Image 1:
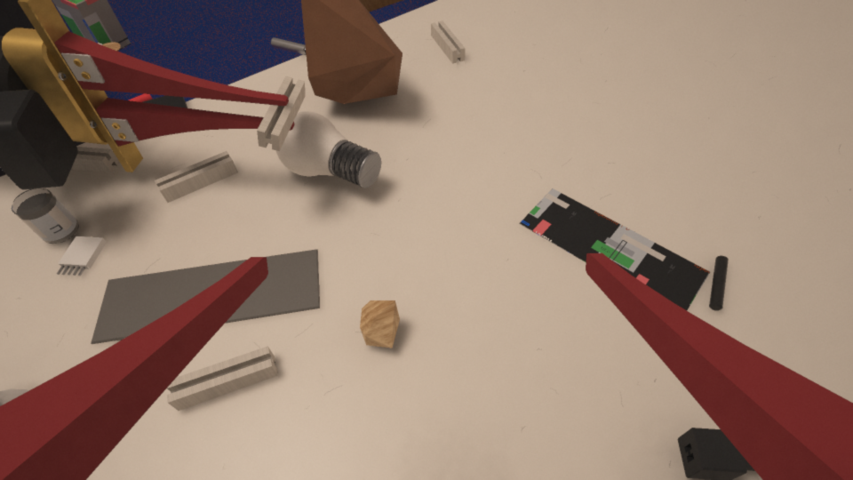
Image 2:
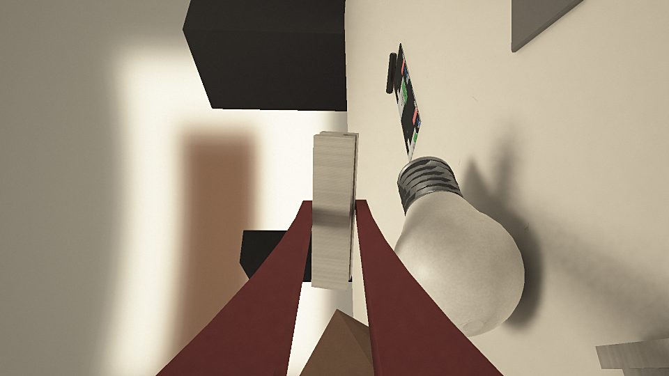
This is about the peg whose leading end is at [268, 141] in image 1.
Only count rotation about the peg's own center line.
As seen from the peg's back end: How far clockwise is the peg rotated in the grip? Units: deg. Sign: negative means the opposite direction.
-11

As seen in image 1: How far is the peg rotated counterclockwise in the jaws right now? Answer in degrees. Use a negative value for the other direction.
-11

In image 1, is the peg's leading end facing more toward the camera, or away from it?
toward

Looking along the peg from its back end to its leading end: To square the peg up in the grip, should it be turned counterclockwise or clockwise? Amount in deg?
11 degrees clockwise

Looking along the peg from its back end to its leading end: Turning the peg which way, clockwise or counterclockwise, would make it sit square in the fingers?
clockwise
